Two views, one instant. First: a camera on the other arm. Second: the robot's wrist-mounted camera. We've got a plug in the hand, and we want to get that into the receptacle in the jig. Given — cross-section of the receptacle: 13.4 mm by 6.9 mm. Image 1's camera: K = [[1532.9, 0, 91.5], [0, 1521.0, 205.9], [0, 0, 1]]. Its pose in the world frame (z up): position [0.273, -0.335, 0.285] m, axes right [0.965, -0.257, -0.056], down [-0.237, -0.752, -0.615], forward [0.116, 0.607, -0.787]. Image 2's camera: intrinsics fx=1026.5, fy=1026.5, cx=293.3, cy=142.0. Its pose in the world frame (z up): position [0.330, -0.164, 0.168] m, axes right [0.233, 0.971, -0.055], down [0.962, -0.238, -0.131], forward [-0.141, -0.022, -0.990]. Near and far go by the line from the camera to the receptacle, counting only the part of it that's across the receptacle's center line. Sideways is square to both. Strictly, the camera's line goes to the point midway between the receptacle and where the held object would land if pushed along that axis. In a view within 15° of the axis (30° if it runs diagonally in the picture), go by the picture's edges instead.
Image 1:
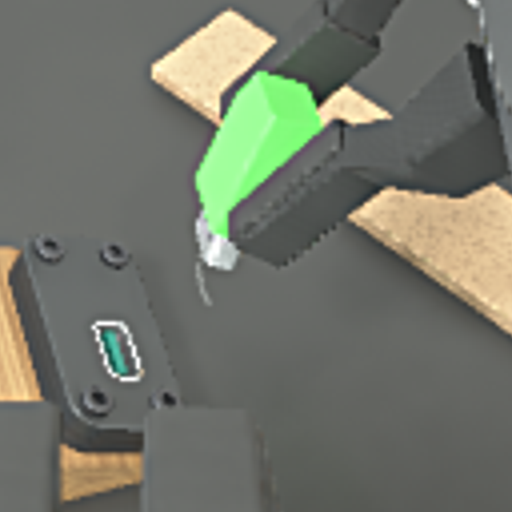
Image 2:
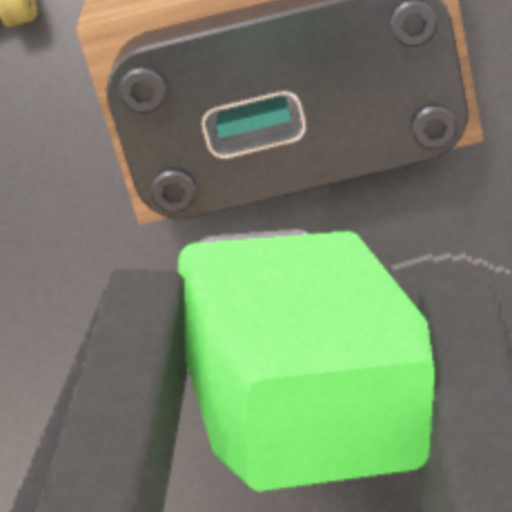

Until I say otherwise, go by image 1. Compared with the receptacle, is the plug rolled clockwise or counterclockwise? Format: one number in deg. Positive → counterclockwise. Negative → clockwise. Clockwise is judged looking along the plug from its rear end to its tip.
-15.0
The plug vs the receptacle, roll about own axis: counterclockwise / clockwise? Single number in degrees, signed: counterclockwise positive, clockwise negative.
-15.0
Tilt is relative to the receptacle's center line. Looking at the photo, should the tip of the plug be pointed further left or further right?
It should be pointed further left.
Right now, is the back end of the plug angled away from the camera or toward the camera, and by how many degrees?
Away from the camera, 7.6 degrees
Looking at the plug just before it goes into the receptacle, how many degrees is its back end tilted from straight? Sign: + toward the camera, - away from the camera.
-7.6°
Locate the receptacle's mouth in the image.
[117, 349]
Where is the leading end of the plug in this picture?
[214, 247]
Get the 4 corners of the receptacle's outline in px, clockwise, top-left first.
[94, 322], [123, 323], [141, 377], [111, 376]
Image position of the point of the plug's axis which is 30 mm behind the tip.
[281, 117]
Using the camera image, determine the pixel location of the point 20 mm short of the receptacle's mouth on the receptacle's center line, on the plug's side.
[162, 288]
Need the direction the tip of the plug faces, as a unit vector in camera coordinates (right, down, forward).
[-0.35, 0.78, 0.51]
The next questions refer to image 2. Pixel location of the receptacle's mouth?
[254, 125]
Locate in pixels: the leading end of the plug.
[253, 259]
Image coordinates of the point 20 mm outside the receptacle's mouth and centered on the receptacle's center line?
[258, 179]
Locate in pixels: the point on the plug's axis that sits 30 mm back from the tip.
[328, 402]
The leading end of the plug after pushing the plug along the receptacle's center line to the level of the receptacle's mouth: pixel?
[246, 147]
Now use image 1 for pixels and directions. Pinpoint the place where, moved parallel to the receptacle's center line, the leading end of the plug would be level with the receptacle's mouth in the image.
[133, 357]
